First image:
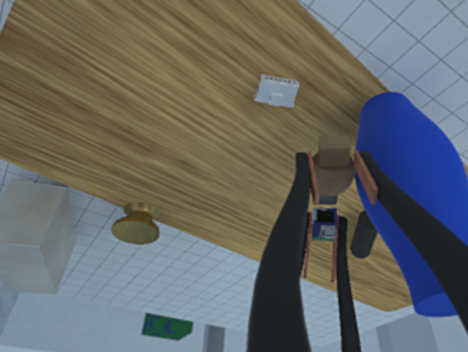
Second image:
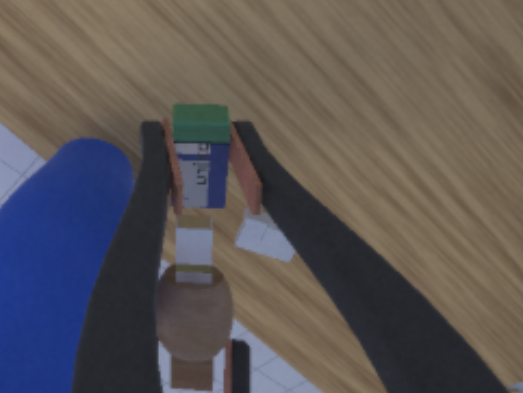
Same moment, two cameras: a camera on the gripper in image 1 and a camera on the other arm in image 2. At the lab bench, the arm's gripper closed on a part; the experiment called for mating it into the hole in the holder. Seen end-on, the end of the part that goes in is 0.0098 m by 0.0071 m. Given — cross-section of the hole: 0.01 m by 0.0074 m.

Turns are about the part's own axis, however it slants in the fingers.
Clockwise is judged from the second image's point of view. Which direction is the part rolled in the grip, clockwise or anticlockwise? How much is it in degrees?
0.0 degrees
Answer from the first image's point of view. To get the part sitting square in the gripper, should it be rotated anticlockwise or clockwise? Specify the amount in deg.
0.0 degrees
